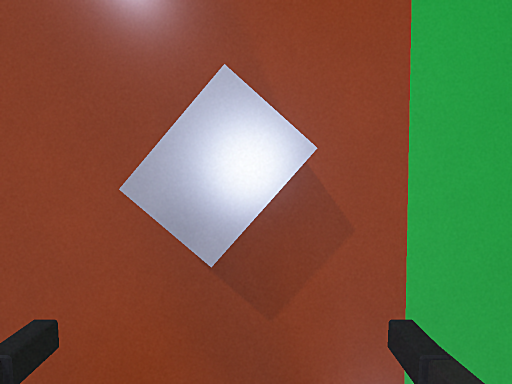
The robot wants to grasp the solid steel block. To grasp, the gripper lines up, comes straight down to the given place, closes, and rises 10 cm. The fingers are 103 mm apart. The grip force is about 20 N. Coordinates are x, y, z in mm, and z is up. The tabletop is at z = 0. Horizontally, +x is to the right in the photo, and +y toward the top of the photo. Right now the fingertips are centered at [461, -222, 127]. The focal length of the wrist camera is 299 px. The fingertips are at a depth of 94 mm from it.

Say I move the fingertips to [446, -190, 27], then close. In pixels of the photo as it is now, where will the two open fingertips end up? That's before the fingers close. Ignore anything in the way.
[135, 197] and [297, 197]

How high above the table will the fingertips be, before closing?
27 mm

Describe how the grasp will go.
It slips out of the fingers as they lift.

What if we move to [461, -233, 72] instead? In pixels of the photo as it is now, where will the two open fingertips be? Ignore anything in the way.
[132, 292] and [338, 292]

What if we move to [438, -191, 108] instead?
[28, 223] and [307, 223]

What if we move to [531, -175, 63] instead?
[273, 175] and [473, 176]
